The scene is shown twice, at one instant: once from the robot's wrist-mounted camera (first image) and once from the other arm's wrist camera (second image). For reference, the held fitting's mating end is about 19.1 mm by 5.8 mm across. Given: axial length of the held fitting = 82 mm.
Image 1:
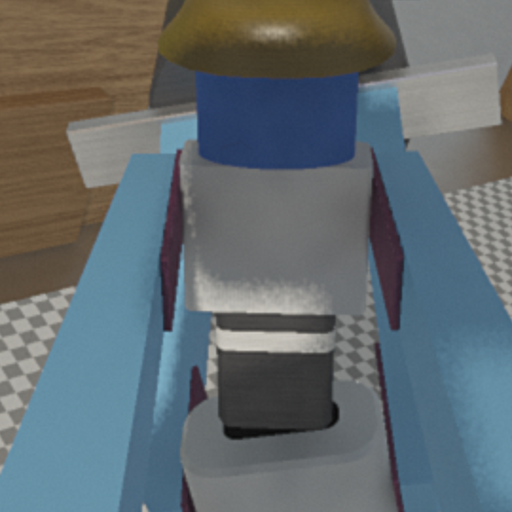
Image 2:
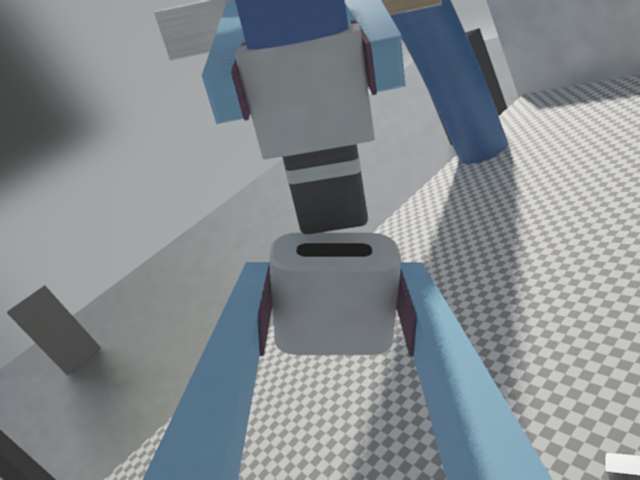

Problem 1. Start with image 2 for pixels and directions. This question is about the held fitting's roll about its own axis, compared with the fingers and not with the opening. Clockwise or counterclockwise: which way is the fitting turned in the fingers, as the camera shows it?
clockwise
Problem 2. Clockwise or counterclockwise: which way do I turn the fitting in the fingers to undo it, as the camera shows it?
counterclockwise
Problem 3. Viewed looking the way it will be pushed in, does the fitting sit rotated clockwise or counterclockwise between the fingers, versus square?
clockwise
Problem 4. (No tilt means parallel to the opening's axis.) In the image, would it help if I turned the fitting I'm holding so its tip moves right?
No
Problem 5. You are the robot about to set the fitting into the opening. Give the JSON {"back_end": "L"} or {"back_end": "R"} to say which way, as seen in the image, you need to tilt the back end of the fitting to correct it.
{"back_end": "R"}
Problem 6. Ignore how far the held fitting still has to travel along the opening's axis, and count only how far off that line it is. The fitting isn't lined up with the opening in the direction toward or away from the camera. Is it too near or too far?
Too far
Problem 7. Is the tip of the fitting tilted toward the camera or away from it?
away
